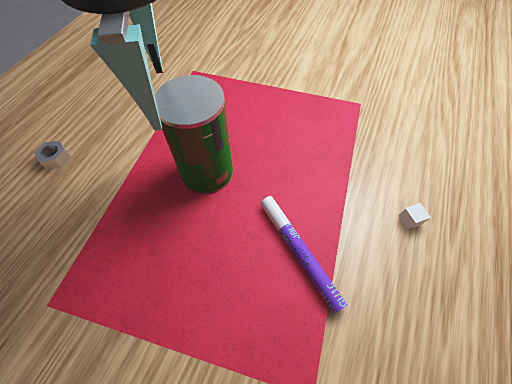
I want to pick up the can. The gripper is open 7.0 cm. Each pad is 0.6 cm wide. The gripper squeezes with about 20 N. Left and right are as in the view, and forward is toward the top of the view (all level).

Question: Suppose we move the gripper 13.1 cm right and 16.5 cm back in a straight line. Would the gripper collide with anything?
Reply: No
